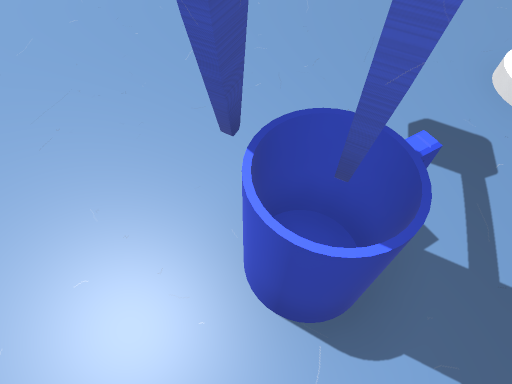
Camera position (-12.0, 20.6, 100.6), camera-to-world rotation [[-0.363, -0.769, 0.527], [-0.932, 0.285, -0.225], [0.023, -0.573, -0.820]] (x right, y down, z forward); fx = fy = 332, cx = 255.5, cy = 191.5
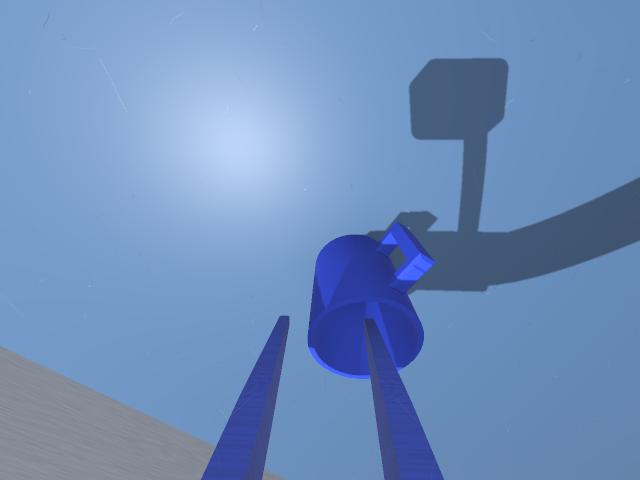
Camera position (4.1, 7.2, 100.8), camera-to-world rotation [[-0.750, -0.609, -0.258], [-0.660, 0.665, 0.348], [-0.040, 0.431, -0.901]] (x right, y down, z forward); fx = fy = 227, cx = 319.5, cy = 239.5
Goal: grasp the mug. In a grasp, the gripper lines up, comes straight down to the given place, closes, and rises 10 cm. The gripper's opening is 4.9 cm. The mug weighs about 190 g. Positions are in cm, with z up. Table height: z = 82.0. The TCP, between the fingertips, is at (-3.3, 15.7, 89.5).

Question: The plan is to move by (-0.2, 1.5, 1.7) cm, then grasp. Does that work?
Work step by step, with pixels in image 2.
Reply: Open fingertips: (272, 354) and (351, 357)
Their height above the table: 9.3 cm
Way in: clear.
Between the pads: nothing. They close 0.7 cm short of it.
Answer: No
